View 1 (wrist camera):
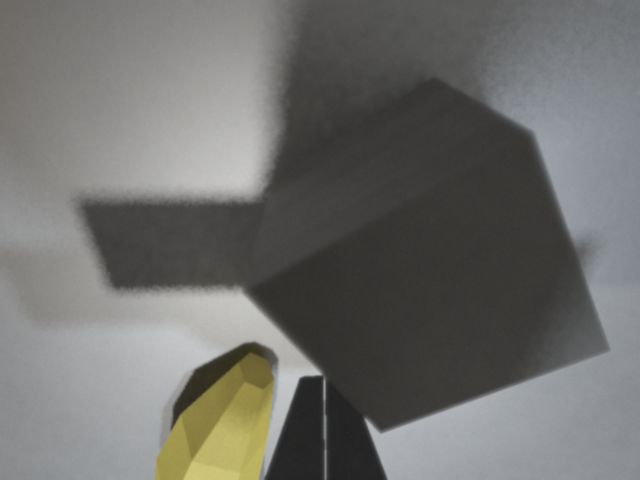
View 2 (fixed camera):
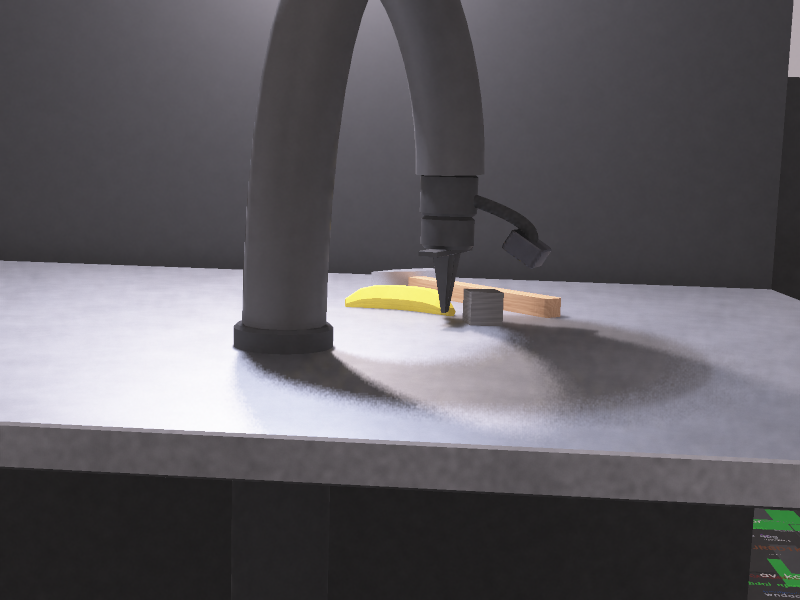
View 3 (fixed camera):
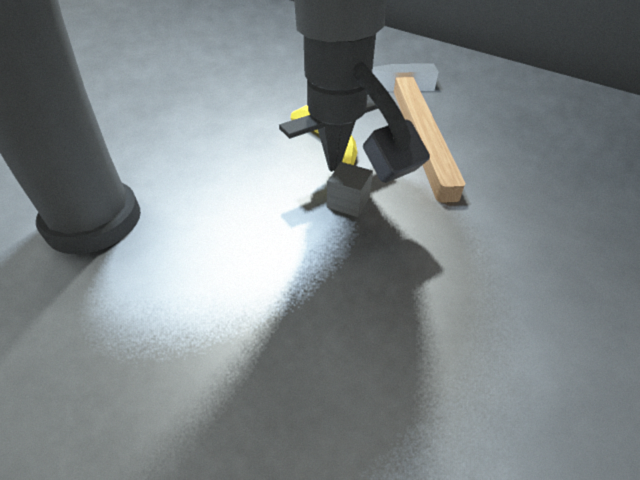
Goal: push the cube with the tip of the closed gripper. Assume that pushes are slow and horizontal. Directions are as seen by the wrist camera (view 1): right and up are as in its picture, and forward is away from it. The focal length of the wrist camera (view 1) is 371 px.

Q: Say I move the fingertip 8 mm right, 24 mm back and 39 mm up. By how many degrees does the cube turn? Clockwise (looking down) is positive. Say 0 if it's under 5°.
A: 0

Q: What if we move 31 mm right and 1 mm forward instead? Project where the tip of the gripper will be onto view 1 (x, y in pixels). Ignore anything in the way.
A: [440, 378]

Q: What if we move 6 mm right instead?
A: [346, 379]
